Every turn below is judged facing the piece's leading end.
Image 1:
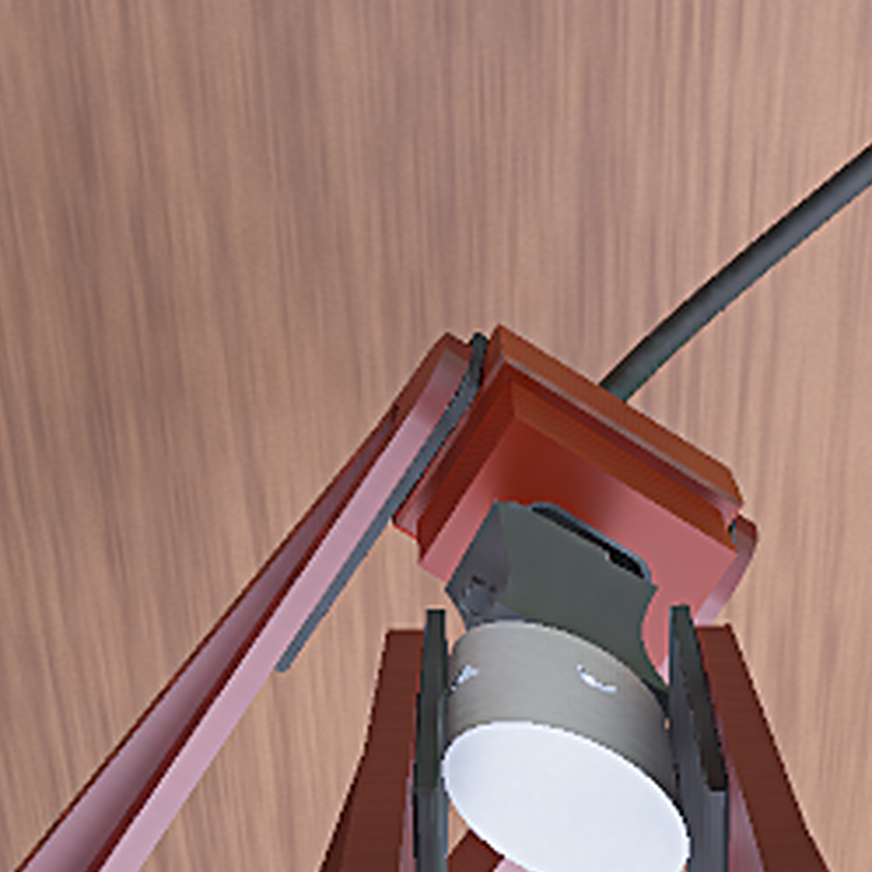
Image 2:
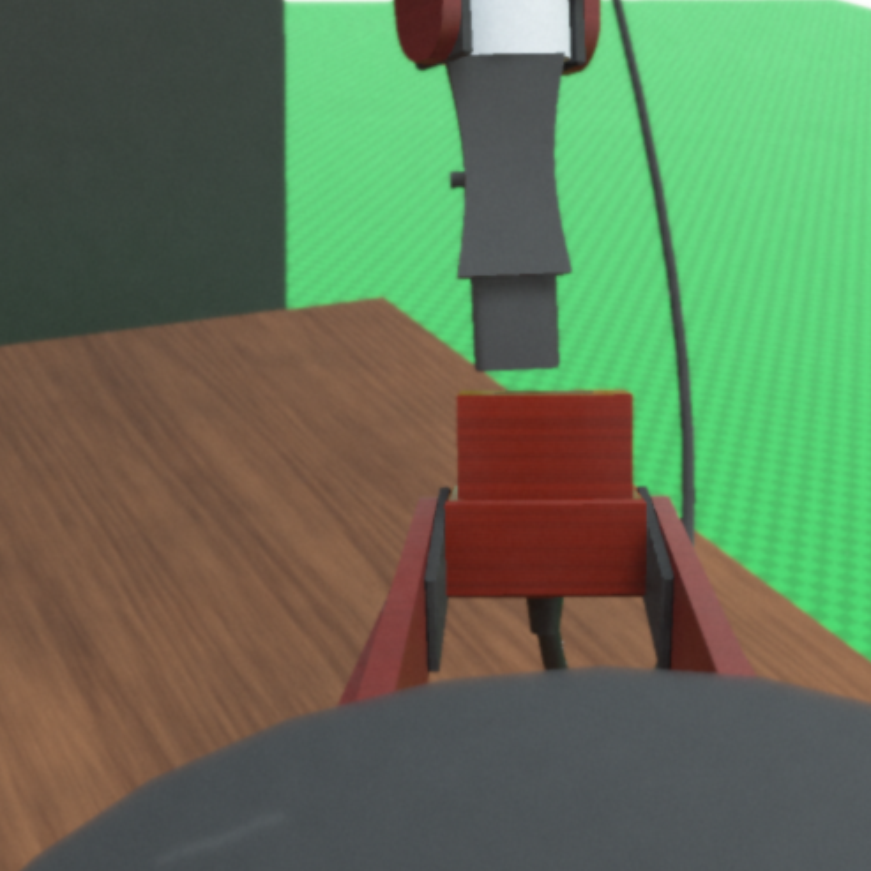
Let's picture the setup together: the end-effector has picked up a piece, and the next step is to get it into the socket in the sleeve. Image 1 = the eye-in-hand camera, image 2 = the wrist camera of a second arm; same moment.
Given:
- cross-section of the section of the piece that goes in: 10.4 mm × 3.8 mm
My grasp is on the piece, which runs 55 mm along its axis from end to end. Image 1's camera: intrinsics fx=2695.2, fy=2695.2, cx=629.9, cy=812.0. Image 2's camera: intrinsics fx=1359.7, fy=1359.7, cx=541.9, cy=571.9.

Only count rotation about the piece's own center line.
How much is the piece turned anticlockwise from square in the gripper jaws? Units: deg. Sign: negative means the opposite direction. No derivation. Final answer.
30
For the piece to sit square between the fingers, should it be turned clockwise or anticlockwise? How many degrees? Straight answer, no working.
clockwise, 30 deg
